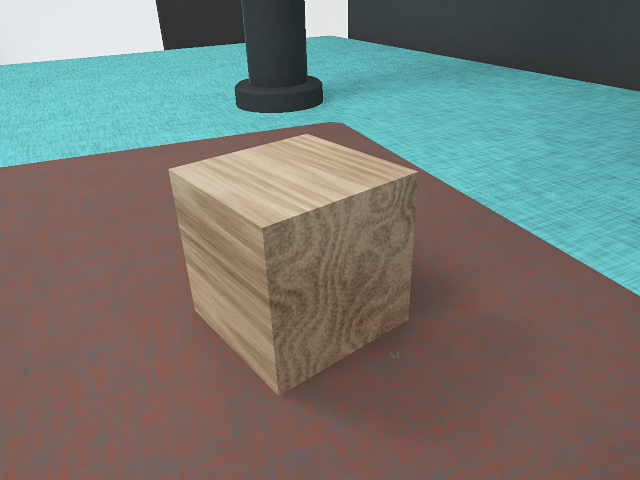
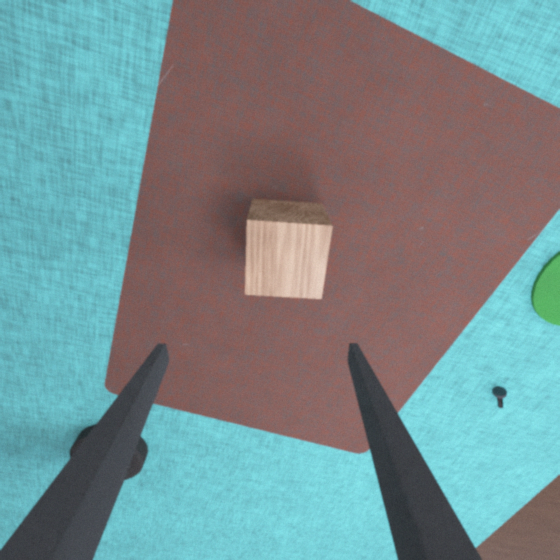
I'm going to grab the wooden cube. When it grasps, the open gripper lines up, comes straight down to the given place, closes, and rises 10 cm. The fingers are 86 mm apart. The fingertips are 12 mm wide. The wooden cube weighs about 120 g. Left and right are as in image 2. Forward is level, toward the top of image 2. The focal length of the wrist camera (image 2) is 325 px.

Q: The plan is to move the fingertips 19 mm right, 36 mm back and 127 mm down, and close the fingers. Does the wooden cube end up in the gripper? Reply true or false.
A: false

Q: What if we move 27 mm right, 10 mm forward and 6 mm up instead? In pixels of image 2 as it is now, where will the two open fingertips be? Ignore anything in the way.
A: (220, 343) and (412, 342)

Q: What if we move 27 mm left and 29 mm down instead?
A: (135, 317) and (290, 317)

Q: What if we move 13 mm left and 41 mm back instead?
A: (155, 411) and (316, 410)

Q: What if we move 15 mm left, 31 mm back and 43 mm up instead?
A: (110, 482) and (323, 480)

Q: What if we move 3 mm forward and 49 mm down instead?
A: (191, 293) and (333, 293)

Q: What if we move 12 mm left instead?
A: (142, 351) and (322, 351)

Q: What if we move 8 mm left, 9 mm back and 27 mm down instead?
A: (169, 331) and (322, 331)

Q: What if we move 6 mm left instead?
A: (156, 351) and (336, 351)
